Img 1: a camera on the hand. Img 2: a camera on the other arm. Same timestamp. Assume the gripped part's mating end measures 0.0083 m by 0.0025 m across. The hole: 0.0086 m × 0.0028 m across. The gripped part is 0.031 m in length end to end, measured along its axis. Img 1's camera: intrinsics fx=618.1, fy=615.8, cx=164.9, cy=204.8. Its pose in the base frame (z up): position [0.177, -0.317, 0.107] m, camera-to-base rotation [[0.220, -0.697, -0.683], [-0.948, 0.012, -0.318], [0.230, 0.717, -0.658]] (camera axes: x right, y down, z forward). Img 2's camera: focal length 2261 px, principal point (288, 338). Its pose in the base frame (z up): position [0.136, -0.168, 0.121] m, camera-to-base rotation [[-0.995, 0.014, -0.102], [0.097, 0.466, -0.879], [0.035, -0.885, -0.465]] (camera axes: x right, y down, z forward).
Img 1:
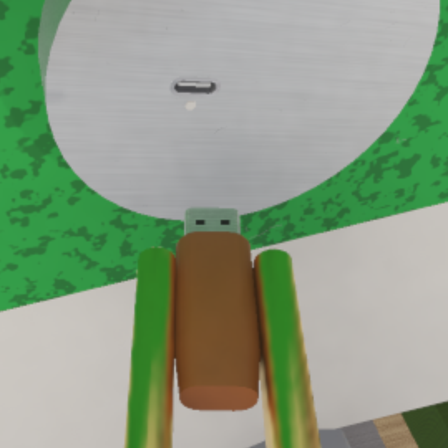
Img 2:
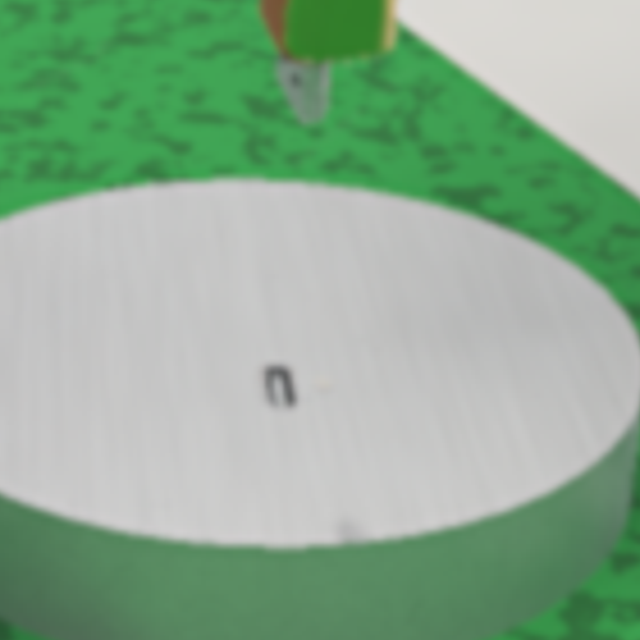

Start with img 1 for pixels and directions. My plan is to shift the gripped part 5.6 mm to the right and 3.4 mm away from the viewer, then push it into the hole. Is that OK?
No. Swing the gripped part's tail end 13° to the right and 8° away from the viewer, pivoting on its leading end. Roll it 13° clockwise, as seen from its tail end. Then make that move, and push it straight in.
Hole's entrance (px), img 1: (195, 87)
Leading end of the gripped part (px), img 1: (211, 212)
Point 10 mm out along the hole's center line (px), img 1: (210, 119)
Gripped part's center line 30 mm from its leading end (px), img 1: (218, 391)
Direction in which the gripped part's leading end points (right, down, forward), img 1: [0.03, -0.70, 0.71]
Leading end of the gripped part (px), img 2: (300, 97)
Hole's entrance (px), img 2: (280, 386)
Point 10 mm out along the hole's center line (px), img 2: (283, 295)
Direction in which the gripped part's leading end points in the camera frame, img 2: [-0.07, 0.73, 0.68]
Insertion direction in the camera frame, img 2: [-0.04, 0.88, 0.46]
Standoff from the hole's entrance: 33.0 mm
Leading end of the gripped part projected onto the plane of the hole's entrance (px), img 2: (287, 420)
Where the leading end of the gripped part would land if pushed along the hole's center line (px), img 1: (162, 85)
